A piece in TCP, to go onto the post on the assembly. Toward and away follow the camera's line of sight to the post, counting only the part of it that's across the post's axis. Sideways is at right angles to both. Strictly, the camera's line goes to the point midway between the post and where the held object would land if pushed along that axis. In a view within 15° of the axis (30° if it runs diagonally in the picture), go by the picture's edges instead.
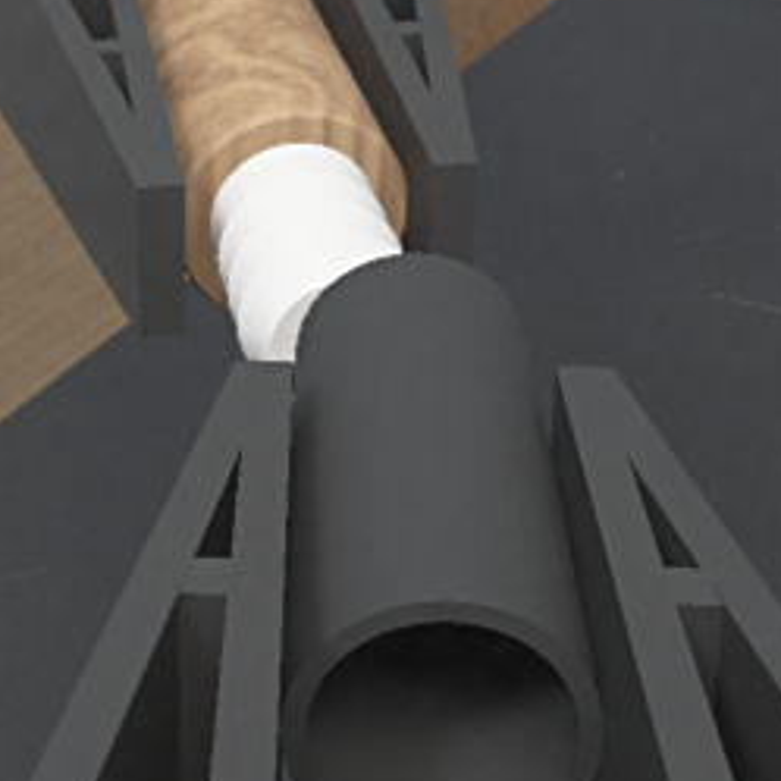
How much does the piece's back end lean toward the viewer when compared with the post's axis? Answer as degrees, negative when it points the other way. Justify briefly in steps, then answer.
Leading end at [411, 355]
30 mm back along its center line: [430, 590]
If it were straight, that would be at [519, 592]
The difference has a component of 31.2 px toward the viewer
At about 11.25 px/mm, that's 31.2 / 11.25 = 2.8 mm
Its back end leans asin(2.8 / 30) = 5° that way, so its leading end points away from the viewer
Final answer: 5
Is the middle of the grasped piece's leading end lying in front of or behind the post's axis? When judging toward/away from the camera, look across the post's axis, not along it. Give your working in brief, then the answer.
Leading end at [411, 355], post at [342, 346]
Gap along the axis ≈ 2.5 mm
Pushed straight on, it lands at [404, 340]
Its miss has a component of 18.6 px away from the viewer
Scale that way ≈ 9.66 px/mm
Offset = 18.6 / 9.66 = 1.9 mm
Final answer: Behind
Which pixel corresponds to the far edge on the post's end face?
[367, 404]
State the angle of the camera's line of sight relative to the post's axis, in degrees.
35
